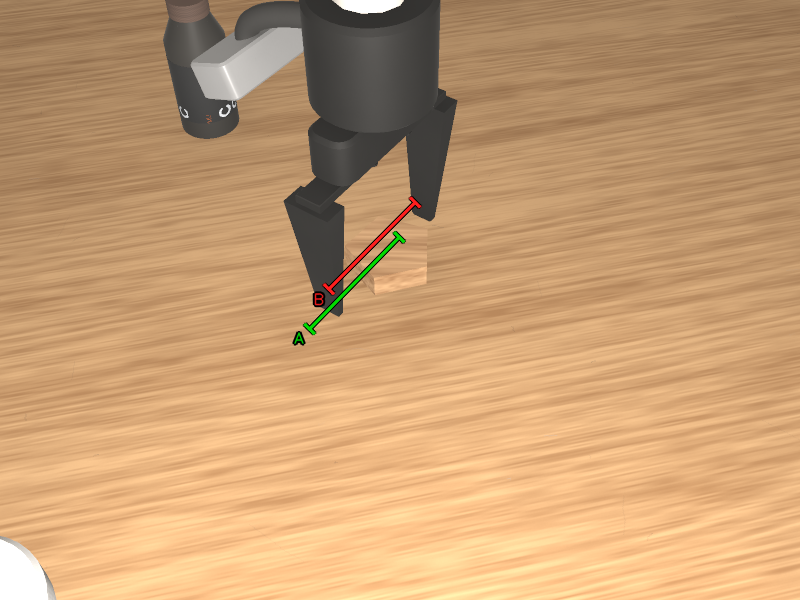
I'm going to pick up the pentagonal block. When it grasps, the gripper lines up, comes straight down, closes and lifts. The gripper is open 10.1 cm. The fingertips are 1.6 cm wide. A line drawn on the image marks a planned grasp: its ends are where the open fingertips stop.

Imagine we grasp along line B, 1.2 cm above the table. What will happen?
It's held firmly, and lifts cleanly.

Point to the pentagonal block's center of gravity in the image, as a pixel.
(390, 255)
